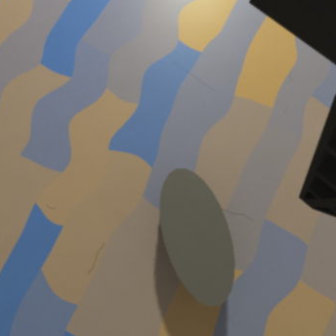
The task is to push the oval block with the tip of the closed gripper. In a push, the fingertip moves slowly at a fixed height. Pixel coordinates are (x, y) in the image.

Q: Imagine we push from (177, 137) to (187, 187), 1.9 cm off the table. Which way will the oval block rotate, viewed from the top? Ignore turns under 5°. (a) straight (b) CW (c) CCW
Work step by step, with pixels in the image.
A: In the image, it goes mostly down.
The center of mass is at (194, 232).
The push's line passes through the center of mass.
Pushing down, through the center of mass, slides it with almost no turn.
Answer: a
